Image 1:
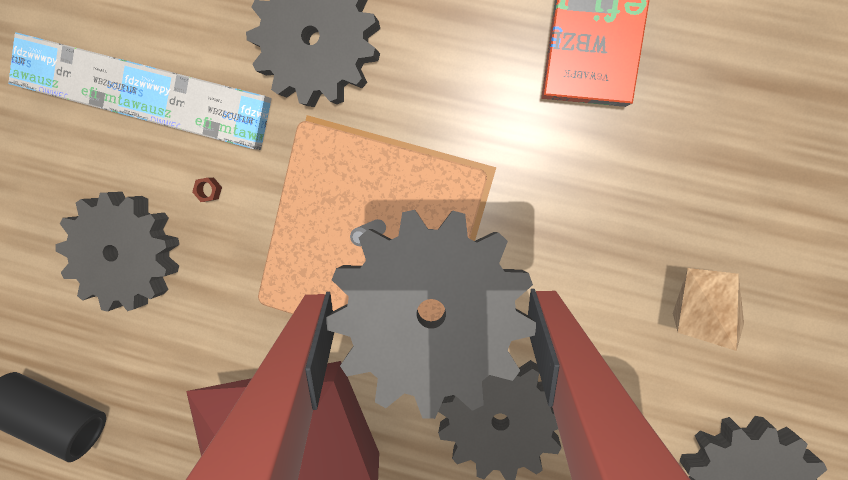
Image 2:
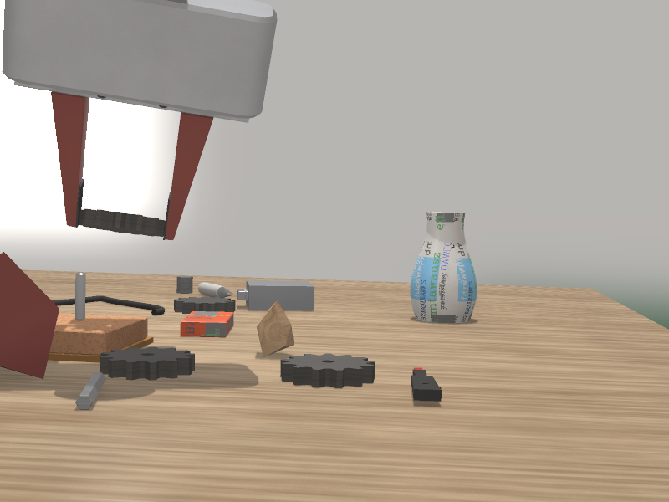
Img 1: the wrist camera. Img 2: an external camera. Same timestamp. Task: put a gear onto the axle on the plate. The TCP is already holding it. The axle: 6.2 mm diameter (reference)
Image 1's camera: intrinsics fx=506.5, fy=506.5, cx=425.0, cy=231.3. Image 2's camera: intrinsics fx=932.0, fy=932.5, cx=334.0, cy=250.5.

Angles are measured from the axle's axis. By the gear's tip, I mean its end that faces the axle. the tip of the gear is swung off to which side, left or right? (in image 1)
left
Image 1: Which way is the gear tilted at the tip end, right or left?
Left
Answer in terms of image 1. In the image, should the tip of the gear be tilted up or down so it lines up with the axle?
up
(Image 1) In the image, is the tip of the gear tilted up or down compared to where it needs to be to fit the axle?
down
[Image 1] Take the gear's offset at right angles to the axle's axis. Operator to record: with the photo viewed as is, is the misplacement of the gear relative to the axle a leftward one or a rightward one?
Rightward
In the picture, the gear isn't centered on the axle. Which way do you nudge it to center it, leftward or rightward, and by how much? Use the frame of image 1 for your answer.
Leftward, 27 mm
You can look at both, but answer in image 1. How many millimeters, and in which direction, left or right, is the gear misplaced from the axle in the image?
27 mm, right
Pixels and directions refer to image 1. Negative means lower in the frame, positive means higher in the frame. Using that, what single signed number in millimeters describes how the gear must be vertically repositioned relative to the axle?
+15 mm
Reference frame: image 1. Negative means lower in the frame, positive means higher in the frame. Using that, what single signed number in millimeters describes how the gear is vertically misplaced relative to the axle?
-15 mm
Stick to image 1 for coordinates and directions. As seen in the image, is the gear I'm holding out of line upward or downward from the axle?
downward
